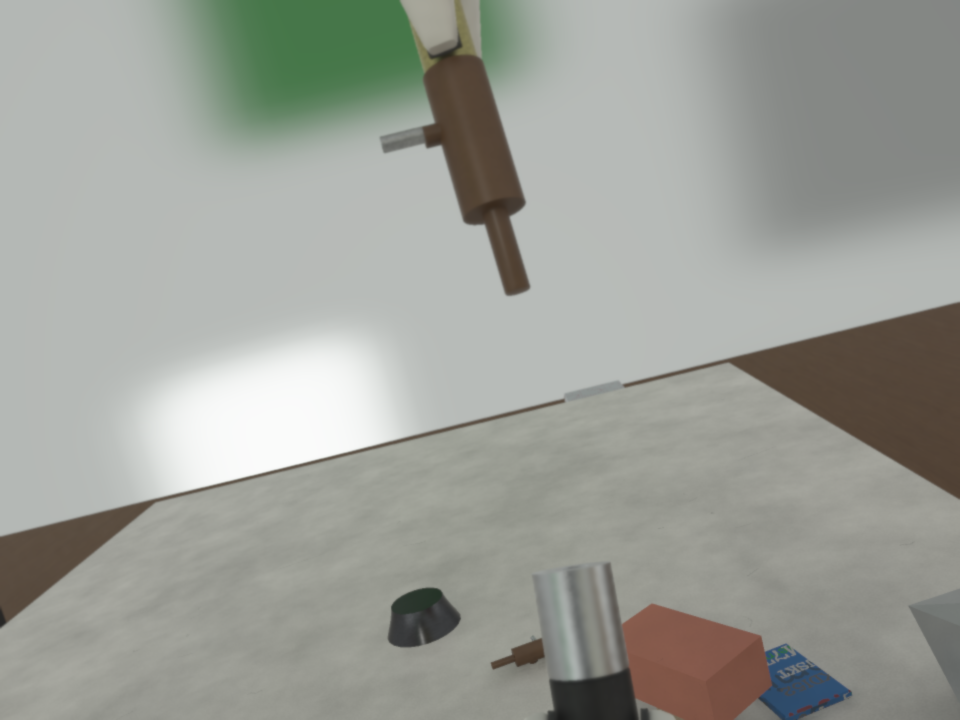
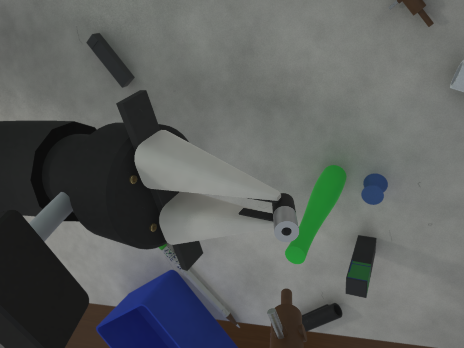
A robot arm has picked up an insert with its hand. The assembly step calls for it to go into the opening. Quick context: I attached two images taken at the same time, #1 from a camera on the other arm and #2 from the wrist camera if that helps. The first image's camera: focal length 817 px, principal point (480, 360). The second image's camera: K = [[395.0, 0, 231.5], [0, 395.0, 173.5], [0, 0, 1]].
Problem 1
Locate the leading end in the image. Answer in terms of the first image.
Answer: (518, 291)
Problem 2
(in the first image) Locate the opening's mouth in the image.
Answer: (570, 567)
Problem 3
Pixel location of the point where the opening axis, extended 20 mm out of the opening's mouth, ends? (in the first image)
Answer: (546, 424)
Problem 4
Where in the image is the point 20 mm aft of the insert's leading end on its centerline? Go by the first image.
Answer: (480, 164)
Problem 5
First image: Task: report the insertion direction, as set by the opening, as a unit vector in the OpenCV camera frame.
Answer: [0.15, 0.97, -0.20]
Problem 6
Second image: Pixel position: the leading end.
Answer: (286, 292)
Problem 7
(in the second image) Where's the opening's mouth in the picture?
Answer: (286, 231)
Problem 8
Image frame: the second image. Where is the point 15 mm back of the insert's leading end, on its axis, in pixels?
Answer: (286, 321)
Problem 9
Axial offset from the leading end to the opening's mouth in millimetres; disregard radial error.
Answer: 39.2 mm
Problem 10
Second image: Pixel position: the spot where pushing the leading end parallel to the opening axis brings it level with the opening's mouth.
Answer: (280, 231)
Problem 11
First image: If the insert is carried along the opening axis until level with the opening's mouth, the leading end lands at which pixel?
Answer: (565, 569)
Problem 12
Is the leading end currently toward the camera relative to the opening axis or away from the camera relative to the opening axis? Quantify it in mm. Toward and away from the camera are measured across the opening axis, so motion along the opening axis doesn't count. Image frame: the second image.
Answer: 0.5 mm toward
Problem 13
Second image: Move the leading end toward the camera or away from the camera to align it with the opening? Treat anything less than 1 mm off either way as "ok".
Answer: ok
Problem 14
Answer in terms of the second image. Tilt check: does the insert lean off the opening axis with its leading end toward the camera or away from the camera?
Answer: Away
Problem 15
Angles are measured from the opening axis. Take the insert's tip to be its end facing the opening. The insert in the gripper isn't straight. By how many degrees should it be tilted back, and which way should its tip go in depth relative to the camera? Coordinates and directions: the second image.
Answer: 6°, tip toward the camera
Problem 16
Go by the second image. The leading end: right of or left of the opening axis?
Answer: Left
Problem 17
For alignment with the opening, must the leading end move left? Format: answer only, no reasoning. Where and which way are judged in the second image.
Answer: No
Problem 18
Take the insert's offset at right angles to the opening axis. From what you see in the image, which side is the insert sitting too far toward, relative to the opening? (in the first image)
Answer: The left
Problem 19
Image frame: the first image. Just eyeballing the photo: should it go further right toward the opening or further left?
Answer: It should go further right.
